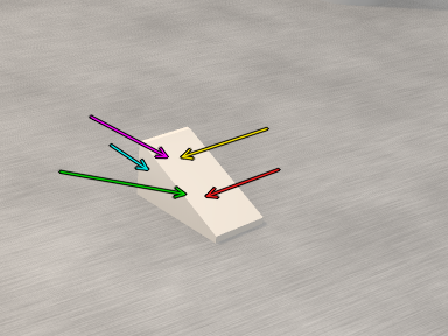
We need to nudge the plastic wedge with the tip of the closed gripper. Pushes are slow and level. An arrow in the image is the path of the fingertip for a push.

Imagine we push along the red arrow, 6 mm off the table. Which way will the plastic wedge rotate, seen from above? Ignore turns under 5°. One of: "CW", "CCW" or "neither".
CW
